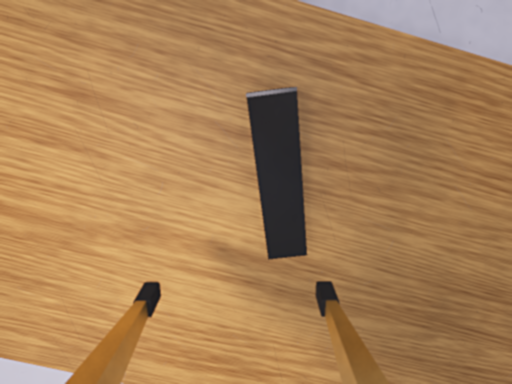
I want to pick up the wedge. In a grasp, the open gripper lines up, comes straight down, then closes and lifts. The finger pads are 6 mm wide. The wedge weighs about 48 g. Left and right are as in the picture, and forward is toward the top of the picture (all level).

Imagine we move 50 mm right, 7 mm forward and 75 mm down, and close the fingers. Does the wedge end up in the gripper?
No.

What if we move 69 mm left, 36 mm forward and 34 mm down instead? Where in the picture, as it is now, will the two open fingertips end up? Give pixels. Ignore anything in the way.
(49, 197) and (185, 197)

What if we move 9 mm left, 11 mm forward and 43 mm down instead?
(162, 234) and (289, 233)

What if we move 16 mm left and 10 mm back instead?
(131, 307) and (282, 306)

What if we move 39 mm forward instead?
(154, 215) and (319, 214)

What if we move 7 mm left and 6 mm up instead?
(142, 296) and (301, 295)

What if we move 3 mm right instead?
(167, 289) and (322, 288)

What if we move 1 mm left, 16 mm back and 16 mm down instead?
(169, 298) and (307, 297)
